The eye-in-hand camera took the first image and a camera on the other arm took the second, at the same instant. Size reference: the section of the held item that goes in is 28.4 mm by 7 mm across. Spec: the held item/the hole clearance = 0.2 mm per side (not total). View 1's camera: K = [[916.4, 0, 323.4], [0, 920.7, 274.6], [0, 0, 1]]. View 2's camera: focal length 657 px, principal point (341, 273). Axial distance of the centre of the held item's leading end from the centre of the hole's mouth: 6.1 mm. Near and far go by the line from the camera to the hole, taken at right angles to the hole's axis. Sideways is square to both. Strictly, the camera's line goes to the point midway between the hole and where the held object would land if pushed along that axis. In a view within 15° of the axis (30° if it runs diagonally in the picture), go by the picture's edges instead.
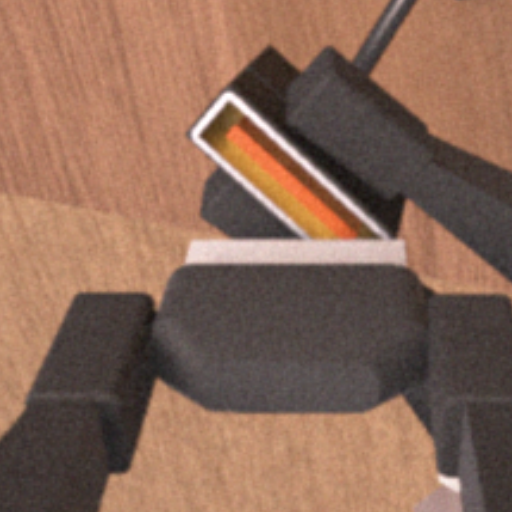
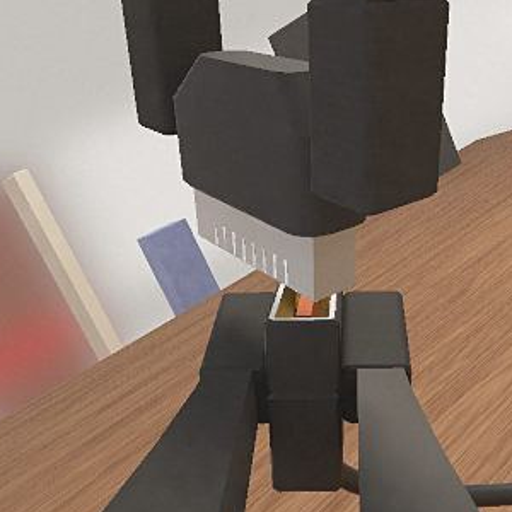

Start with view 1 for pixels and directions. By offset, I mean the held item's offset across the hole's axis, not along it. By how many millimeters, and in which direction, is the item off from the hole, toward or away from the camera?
6 mm away from the camera
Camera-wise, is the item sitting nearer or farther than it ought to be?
farther
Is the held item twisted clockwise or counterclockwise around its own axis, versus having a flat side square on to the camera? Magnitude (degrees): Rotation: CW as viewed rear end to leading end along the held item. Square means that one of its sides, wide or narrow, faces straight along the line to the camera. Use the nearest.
6° counterclockwise
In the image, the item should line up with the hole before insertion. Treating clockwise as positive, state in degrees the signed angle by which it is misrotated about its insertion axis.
-42°
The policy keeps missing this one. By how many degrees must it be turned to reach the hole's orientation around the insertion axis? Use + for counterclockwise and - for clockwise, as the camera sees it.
-42°
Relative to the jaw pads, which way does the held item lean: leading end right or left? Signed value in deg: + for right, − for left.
0
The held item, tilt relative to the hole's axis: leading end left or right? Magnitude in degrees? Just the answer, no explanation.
10° left
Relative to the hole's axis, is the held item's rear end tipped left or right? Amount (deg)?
10° right
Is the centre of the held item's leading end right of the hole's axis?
yes
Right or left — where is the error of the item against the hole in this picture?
Right
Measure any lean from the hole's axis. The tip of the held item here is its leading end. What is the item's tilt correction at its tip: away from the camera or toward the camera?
The tip needs 2° away from the camera.
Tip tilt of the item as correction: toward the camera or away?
As correction, the tip should be tilted 2° away from the camera.
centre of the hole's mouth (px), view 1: (291, 188)
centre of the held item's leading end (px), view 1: (298, 261)
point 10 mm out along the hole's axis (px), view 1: (276, 216)
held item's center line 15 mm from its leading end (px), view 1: (292, 325)
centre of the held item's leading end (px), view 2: (270, 259)
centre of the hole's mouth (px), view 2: (308, 285)
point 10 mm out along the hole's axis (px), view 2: (306, 221)
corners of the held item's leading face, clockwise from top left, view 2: (198, 236), (236, 224), (356, 286), (314, 303)
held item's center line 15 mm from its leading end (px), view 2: (265, 155)
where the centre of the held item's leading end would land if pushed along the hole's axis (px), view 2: (272, 300)
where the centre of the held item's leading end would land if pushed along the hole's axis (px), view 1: (306, 243)
